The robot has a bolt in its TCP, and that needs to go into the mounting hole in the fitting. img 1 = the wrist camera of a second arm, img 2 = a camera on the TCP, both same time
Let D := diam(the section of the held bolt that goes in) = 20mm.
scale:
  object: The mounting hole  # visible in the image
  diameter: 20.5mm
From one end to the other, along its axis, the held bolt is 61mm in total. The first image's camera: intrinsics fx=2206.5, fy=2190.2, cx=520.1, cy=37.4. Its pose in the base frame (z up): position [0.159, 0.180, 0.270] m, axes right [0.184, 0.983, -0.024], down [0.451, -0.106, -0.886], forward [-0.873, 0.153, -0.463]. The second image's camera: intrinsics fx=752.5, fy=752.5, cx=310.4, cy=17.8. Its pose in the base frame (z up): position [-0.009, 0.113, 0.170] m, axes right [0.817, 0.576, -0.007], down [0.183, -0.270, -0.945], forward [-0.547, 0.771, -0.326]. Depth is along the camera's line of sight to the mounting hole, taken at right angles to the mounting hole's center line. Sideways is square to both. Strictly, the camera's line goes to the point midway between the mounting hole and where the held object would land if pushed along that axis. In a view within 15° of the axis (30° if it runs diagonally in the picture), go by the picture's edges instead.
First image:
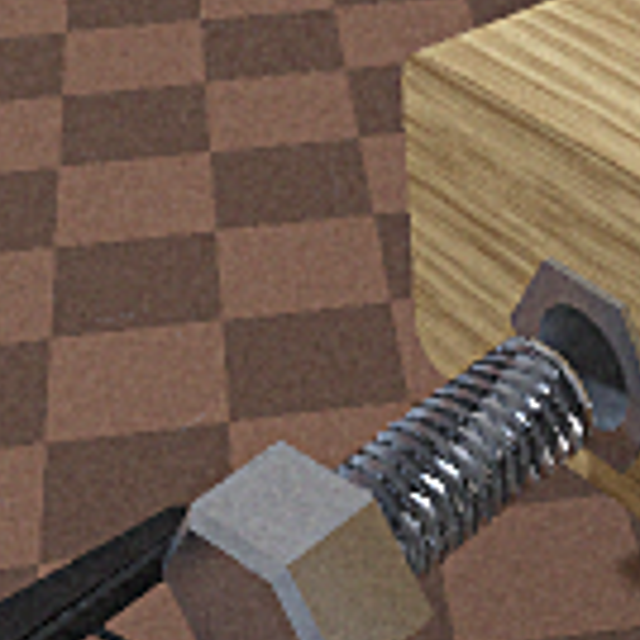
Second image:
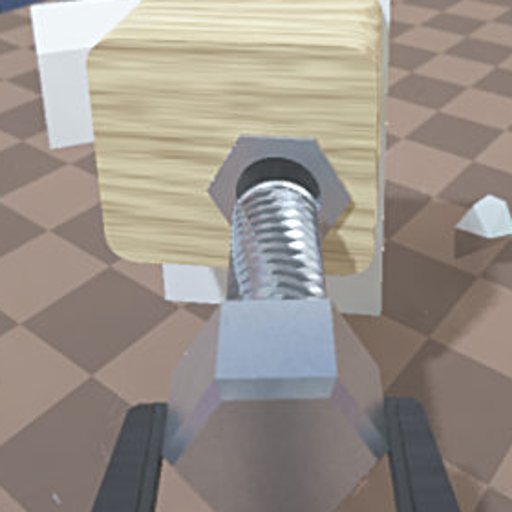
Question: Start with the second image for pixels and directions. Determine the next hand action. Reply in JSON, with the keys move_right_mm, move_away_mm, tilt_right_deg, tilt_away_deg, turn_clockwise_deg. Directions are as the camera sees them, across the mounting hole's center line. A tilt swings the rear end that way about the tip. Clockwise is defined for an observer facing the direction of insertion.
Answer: {"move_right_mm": -0.8, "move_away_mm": 0.0, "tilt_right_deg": -9, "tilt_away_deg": -1, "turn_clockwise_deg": 0}
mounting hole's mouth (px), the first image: (582, 367)
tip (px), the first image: (546, 391)
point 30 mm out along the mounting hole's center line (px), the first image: (422, 449)
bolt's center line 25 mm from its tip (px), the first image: (429, 482)
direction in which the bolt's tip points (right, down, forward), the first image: [0.66, -0.42, 0.62]
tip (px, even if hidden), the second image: (276, 214)
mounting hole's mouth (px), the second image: (278, 195)
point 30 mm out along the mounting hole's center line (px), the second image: (255, 277)
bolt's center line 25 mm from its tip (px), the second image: (276, 294)
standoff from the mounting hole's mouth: 8 mm
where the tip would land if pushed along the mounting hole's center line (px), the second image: (281, 196)
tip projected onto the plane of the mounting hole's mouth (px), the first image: (585, 371)

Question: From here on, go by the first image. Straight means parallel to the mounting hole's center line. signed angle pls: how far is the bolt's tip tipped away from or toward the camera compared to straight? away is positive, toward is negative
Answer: +4°

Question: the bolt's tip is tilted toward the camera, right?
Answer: no
